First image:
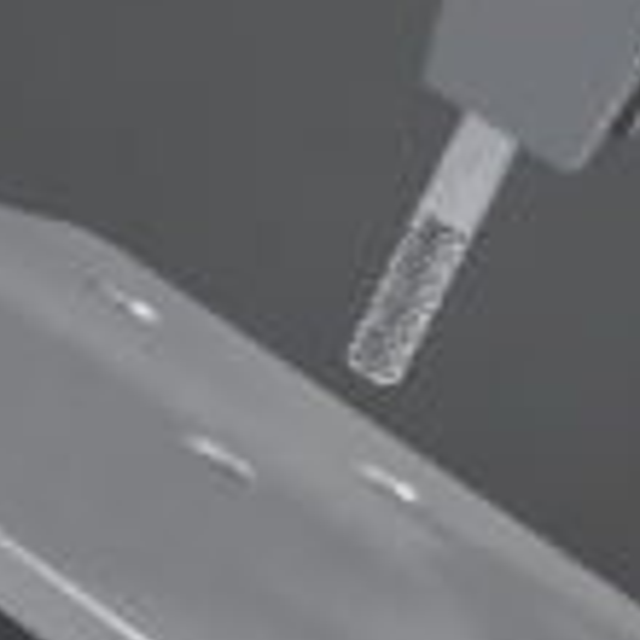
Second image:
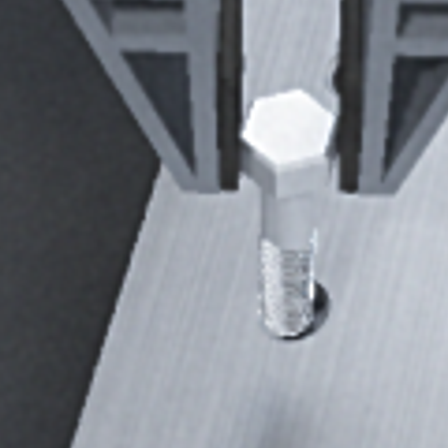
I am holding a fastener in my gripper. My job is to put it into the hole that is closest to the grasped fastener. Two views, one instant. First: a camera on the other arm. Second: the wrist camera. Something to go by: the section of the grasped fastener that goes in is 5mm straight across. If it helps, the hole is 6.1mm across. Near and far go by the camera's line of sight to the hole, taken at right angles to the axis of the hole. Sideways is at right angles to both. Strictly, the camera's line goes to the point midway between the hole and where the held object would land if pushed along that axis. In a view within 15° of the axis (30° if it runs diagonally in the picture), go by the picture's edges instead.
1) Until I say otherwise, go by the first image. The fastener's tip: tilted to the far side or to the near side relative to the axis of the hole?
Far side

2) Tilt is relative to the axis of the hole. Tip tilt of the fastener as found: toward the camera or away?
As found, the tip is tilted 16° away from the camera.

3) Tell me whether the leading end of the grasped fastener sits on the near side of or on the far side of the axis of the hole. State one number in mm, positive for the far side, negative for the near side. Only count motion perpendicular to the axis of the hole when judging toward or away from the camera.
-0.4

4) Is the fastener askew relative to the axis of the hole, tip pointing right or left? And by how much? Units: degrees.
Right, 2 degrees

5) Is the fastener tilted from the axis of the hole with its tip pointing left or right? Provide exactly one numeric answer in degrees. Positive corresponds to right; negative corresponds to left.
2

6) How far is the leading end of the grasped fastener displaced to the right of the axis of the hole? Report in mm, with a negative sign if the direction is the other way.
-5.7

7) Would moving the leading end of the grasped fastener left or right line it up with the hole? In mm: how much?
Right, 5.7 mm
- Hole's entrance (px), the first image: (386, 483)
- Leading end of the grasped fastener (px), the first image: (373, 367)
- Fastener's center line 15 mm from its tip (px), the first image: (449, 214)
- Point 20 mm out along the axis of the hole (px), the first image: (504, 275)
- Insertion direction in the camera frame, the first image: [-0.50, 0.83, 0.25]
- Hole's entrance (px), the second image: (293, 309)
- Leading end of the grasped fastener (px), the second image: (286, 315)
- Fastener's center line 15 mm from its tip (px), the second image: (287, 227)
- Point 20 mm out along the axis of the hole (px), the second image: (236, 201)
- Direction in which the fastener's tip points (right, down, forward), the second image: [-0.01, 0.63, 0.78]
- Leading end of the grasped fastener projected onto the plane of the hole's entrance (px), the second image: (307, 355)
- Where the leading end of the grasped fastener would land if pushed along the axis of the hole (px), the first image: (326, 449)
